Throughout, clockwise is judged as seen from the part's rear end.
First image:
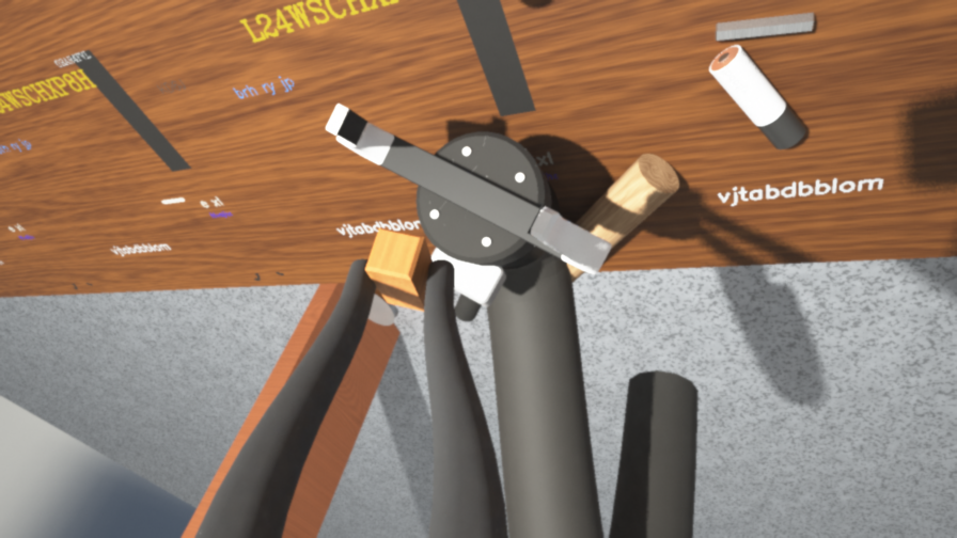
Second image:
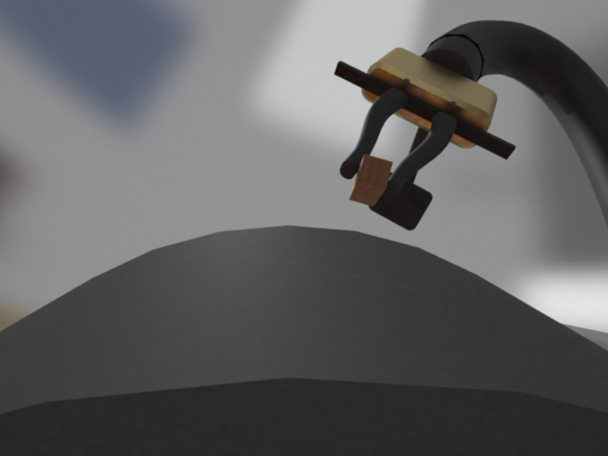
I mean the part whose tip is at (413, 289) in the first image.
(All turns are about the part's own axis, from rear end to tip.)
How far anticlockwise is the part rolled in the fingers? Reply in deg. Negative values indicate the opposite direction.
-14

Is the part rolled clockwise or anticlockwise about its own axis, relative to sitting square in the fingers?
clockwise
